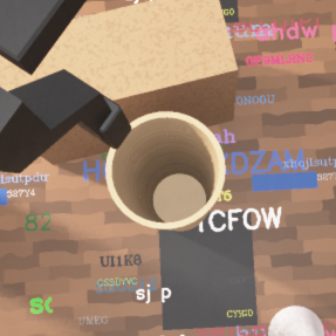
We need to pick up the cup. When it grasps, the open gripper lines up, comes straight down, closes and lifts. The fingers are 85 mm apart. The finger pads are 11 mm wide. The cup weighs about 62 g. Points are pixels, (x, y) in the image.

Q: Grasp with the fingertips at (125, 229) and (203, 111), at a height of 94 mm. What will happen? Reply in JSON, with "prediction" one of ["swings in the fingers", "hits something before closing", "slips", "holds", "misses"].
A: {"prediction": "holds"}
